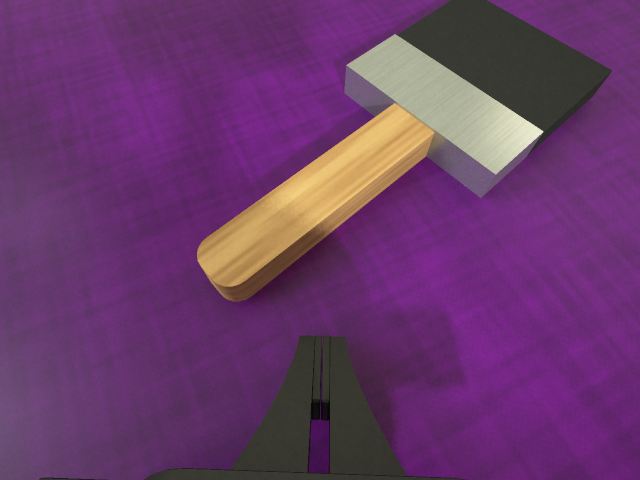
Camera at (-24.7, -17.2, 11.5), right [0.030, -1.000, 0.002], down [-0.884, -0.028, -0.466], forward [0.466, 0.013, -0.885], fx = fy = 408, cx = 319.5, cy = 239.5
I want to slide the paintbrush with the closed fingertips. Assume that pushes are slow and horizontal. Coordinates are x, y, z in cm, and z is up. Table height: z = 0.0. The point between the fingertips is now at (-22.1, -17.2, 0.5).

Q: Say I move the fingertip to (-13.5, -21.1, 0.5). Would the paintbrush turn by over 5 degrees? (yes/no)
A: no

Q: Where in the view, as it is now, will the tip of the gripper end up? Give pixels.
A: (436, 110)
